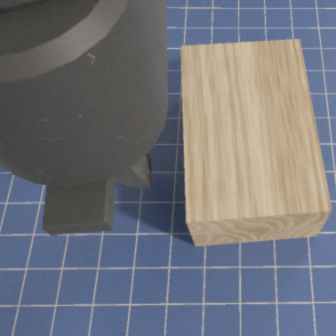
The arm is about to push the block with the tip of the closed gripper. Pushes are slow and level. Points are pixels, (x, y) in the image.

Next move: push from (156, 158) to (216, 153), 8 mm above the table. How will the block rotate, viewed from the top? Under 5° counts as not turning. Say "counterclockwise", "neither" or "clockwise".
neither
